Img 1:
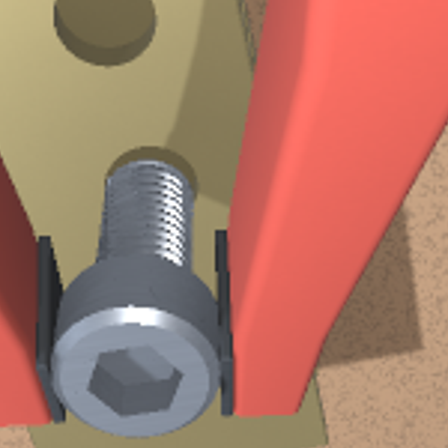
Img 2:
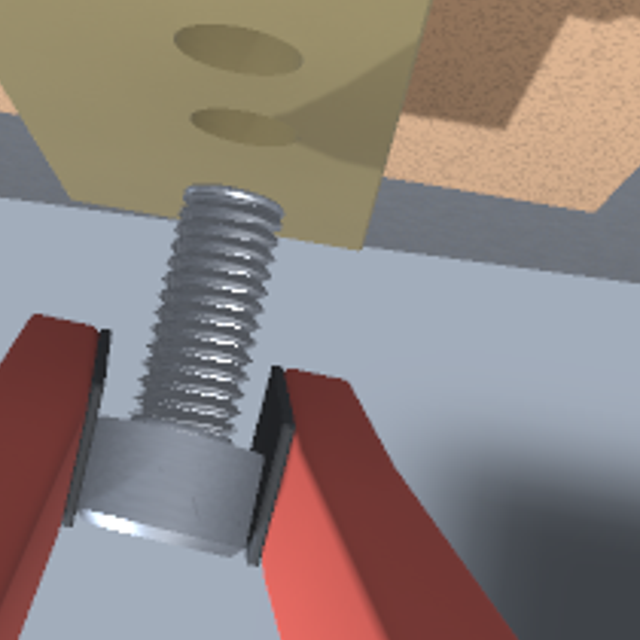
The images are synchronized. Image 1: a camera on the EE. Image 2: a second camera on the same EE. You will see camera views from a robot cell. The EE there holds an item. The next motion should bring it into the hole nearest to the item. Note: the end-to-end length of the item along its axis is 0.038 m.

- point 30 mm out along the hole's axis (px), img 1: x=150, y=316
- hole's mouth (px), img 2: x=244, y=128
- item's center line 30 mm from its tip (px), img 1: x=138, y=337
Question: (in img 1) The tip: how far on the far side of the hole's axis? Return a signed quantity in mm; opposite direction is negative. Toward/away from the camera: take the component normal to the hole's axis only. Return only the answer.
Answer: -4.6
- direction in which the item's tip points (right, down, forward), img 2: [0.23, -0.94, 0.23]
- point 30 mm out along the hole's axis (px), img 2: x=195, y=379
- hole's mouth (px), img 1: x=151, y=187
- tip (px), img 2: x=235, y=199
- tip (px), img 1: x=149, y=196
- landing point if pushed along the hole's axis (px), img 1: x=150, y=158
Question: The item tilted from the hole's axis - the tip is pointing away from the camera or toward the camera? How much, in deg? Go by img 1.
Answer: 0°
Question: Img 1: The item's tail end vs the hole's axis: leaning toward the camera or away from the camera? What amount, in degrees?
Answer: 0°
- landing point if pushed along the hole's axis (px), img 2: x=251, y=117
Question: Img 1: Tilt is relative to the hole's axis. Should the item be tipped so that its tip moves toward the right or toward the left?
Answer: Its tip should move toward the left.
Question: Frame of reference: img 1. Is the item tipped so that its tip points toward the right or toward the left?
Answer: Its tip points toward the right.
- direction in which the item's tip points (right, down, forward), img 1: [-0.03, -0.64, 0.77]
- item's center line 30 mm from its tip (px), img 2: x=173, y=464
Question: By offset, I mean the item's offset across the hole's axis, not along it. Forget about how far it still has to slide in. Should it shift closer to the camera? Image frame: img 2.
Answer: No
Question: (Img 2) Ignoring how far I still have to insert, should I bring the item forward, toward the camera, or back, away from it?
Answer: I should bring it back.
